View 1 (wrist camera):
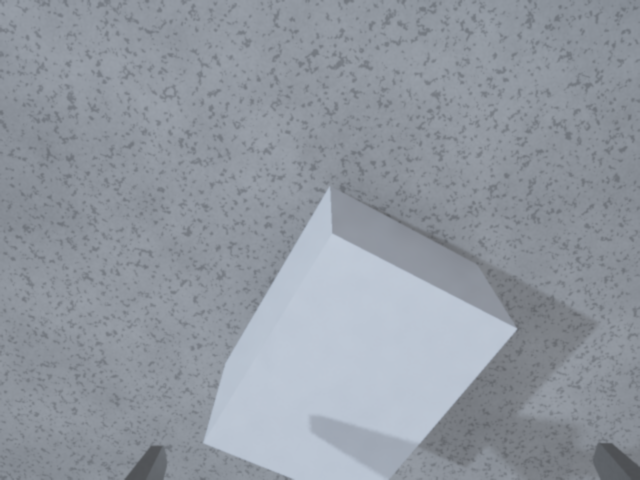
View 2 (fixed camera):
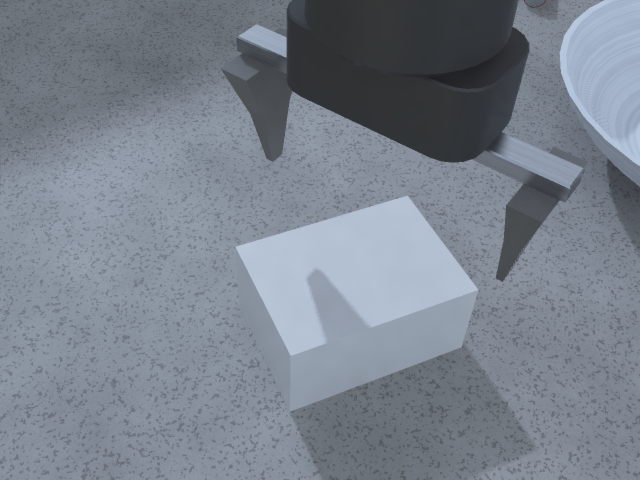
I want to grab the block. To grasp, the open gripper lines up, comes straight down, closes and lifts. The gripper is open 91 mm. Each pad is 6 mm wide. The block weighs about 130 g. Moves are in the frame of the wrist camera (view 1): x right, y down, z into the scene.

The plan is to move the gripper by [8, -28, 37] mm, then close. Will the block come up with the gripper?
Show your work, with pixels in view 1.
Open fingertips: [232, 302] and [550, 299]
Their height above the table: 18 mm
Way in: clear.
The fingers overlap it by 18 mm from their tips.
Width at the pads: 65 mm
Once gripped, the pads press on it about 15° from head-on.
Weight: about 130 g
Center of mass: [347, 348], 19 mm horizontally from the middle of where it's gripped
The pads can hold that.
Answer: Yes
